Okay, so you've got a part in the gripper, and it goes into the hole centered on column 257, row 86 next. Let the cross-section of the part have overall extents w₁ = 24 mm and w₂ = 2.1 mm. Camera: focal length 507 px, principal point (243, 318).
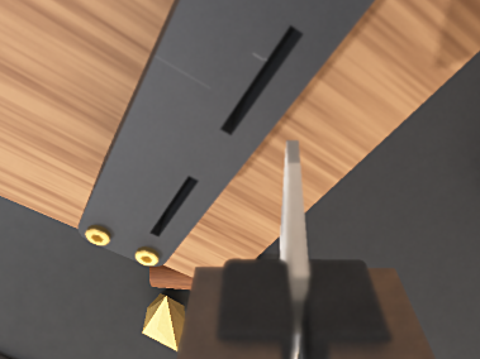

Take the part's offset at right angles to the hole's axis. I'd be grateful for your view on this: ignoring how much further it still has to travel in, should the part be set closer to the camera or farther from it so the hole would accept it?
closer
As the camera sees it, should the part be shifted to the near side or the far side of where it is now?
the near side
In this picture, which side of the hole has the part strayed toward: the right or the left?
It has strayed toward the right.
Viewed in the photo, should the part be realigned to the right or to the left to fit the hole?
Left
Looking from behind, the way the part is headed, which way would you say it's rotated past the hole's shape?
Counterclockwise.
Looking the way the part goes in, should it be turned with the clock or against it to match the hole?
With it
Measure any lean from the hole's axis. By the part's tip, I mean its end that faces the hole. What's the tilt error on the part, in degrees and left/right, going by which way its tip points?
6° left
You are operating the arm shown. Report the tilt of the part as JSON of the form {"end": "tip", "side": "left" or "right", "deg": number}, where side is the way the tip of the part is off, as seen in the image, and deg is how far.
{"end": "tip", "side": "left", "deg": 6}
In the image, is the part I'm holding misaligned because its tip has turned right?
No
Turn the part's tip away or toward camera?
toward
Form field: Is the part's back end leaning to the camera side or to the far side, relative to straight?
The back end leans 7° to the camera side.
